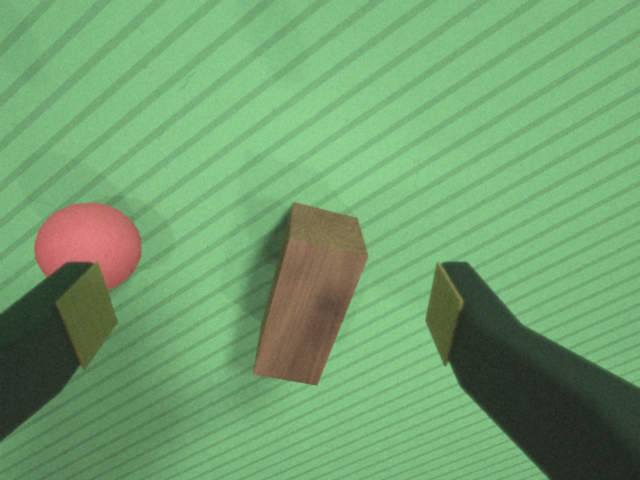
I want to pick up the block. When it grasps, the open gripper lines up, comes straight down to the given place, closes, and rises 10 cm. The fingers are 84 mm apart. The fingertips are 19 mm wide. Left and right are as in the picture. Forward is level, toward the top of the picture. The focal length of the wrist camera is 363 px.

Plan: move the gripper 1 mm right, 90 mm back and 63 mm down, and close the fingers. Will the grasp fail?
Yes.

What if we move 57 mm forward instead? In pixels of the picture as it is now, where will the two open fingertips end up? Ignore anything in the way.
[24, 44] and [472, 52]

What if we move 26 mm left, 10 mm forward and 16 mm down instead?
[32, 230] and [329, 231]

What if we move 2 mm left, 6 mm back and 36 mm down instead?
[157, 246] and [393, 246]

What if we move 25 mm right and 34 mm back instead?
[223, 381] and [495, 378]

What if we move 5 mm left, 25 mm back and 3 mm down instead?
[121, 356] and [400, 353]

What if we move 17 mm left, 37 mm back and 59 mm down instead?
[156, 281] and [342, 280]

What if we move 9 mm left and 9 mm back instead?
[84, 320] and [393, 318]
